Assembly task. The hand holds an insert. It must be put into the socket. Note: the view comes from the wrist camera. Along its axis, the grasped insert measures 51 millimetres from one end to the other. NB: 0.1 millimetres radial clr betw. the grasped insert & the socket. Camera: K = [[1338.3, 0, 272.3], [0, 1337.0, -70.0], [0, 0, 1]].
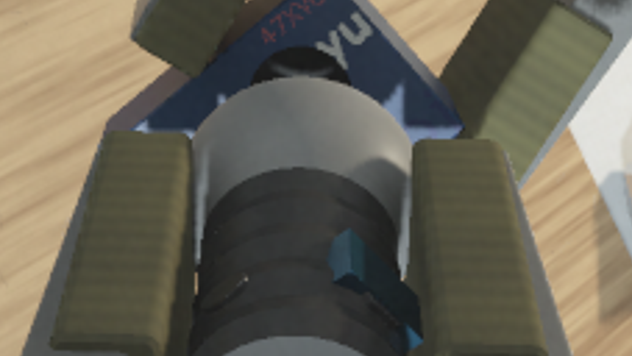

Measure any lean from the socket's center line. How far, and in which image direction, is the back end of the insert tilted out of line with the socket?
4° to the left
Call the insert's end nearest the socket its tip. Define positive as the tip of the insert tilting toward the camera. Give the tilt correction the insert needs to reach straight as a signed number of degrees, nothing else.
-13
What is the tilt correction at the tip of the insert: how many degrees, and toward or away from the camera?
13° away from the camera
